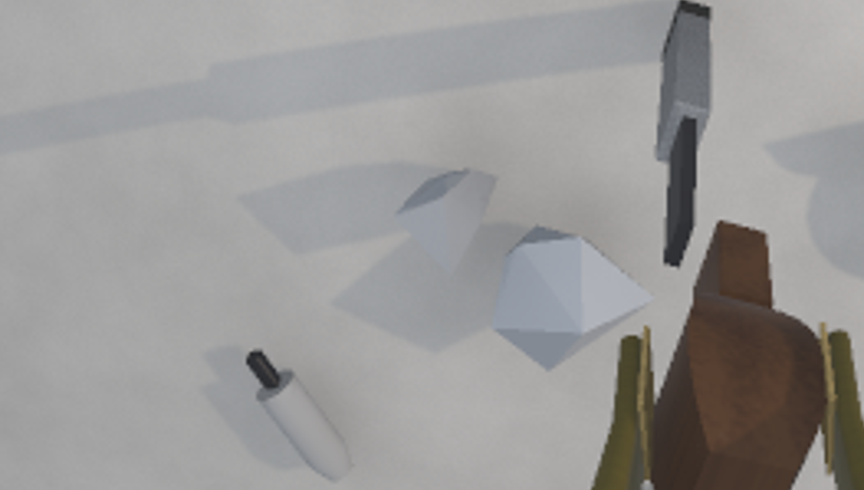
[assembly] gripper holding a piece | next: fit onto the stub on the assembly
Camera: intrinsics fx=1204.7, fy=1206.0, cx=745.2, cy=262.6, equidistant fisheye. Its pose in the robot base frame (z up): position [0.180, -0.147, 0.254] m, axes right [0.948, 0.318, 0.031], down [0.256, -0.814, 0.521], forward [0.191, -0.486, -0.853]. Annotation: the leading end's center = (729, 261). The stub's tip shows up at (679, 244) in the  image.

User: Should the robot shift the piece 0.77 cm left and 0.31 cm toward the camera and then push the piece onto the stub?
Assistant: Yes. It's already straight, so go ahead.

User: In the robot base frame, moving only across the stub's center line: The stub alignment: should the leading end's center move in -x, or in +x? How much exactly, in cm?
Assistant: -x, 0.83 cm

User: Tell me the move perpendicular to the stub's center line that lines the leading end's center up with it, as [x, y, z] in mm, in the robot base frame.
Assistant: [-8.3, 0.6, 0.0]

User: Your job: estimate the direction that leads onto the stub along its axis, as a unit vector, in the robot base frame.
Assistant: [0.00, 0.00, -1.00]

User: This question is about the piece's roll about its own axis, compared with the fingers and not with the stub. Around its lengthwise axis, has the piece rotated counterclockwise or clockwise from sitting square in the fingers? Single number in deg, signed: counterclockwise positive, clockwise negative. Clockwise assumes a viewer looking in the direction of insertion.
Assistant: -19.3

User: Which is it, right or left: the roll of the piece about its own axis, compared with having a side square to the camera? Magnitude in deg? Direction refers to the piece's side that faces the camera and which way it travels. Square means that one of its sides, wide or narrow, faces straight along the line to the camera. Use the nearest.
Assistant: Right, 19.8 degrees

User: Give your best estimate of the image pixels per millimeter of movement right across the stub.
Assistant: 6.5

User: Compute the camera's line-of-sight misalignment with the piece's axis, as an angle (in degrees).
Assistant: 31.4 degrees

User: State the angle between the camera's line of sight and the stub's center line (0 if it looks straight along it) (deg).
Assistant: 30.5 degrees

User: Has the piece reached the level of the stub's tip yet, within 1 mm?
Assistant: Yes

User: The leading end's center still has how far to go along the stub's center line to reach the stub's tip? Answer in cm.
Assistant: 0.02 cm

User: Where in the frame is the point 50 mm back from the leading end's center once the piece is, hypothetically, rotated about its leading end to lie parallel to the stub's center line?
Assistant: (737, 478)

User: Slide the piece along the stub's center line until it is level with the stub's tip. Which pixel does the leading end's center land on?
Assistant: (729, 261)

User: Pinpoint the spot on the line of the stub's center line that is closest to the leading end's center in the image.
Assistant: (679, 244)
